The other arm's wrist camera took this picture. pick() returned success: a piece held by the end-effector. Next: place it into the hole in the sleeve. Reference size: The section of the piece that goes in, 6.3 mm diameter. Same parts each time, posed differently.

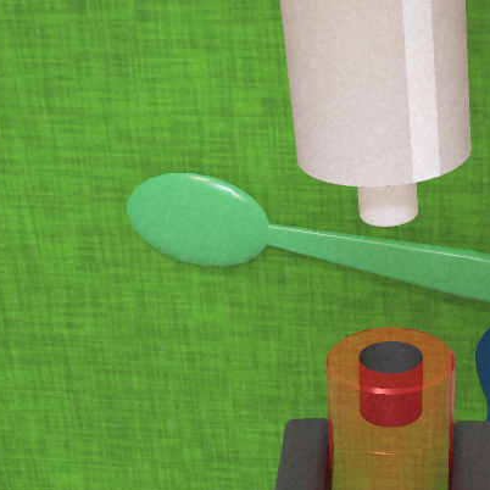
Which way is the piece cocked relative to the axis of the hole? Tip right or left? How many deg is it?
Right, 4°
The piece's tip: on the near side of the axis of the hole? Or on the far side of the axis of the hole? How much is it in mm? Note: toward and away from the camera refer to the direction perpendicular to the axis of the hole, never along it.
Far side, 3 mm
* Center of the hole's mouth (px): (390, 356)

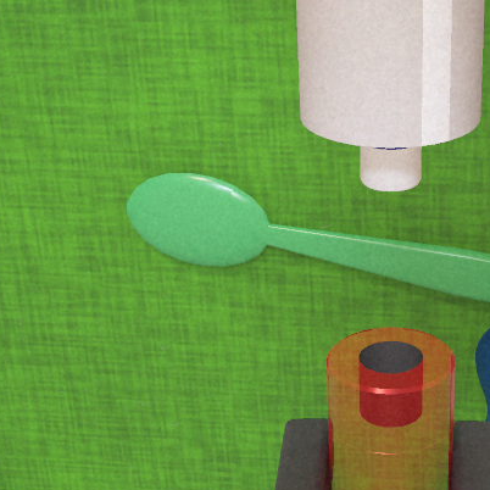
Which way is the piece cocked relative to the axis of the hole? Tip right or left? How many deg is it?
0°
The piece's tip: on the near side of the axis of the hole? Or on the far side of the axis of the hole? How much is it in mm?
0 mm
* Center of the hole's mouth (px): (390, 356)
